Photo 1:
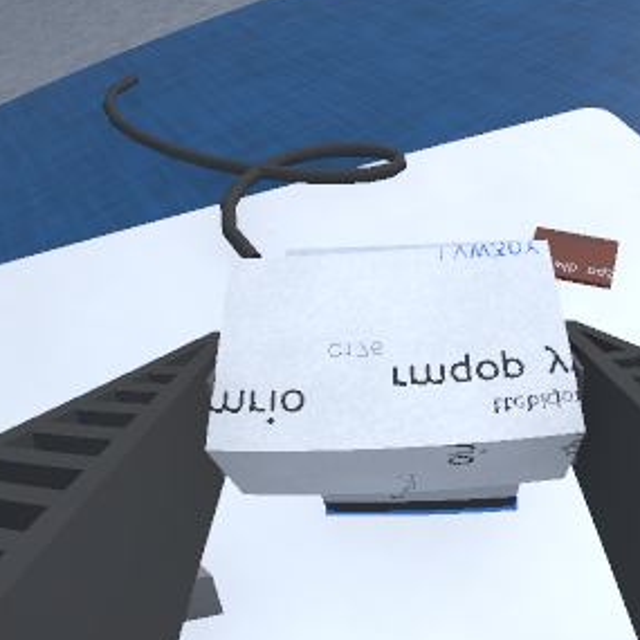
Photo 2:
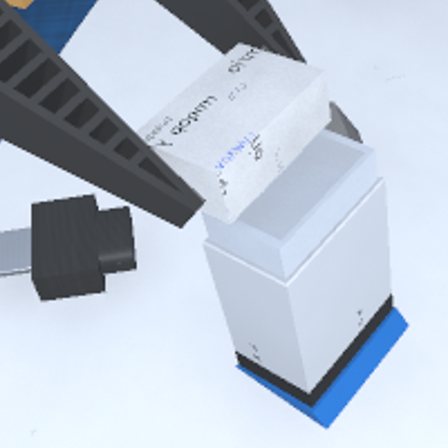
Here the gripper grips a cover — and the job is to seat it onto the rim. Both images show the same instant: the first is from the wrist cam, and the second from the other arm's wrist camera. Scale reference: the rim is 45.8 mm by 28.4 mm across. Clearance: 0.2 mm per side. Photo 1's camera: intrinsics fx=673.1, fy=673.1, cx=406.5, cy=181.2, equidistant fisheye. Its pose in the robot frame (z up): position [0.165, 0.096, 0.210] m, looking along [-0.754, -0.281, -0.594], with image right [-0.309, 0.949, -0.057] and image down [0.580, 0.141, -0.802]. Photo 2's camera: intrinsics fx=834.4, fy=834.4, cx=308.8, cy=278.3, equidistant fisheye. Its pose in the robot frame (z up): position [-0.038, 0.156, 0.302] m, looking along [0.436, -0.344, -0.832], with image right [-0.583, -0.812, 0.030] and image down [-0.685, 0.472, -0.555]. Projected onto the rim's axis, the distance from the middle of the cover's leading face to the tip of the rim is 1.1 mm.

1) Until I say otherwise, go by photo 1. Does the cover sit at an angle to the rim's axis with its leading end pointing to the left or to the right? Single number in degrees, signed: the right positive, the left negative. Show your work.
Leading end at (399,400)
10 mm back along its center line: (394,372)
If it were straight, that would be at (394,372)
The difference has a component of 0.0 px to the right
At about 6.65 px/mm, that's 0.0 / 6.65 = 0.0 mm
Its rear end leans asin(0.0 / 10) = 0° that way
So: 0
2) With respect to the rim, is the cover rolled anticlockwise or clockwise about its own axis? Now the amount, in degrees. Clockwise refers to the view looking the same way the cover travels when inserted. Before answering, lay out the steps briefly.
Across its leading end, its midline runs from (251,404) to (549,388)
Matched to the rim, that would run from (251,400) to (549,392)
So it's rolled about 2° anticlockwise
So: Anticlockwise, 2 degrees
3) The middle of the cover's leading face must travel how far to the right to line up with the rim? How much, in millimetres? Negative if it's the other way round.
+2.8
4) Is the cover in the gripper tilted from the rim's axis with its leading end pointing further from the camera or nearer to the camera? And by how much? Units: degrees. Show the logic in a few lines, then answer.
Leading end at (399,400)
10 mm back along its center line: (394,372)
If it were straight, that would be at (394,372)
The difference has a component of 0.2 px further from the camera
At about 5.82 px/mm, that's 0.2 / 5.82 = 0.0 mm
Its rear end leans asin(0.0 / 10) = 0° that way
So: 0 degrees
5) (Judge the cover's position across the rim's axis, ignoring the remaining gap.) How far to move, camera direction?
18.8 mm away from the camera.
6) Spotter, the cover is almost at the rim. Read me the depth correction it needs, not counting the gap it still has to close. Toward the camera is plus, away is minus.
-18.8 mm
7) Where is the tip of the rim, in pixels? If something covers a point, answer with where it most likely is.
(403,306)
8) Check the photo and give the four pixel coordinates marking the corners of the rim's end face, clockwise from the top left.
(286,249), (521,239), (539,370), (270,378)
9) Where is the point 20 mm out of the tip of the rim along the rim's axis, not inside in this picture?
(395,237)
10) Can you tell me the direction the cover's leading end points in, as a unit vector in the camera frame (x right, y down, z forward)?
[0.06, 0.69, 0.72]
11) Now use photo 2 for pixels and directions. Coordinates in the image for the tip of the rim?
(289,178)
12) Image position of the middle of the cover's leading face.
(240,152)
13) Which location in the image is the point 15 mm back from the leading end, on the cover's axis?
(231,114)
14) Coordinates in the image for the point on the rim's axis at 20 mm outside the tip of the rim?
(280,125)
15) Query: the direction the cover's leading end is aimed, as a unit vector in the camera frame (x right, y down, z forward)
[0.11, 0.63, 0.77]
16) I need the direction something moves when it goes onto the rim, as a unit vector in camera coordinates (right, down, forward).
[0.11, 0.63, 0.77]
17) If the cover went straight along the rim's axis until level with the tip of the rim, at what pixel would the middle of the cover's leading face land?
(241,155)
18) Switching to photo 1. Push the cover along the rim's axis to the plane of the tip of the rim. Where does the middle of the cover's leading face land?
(399,402)
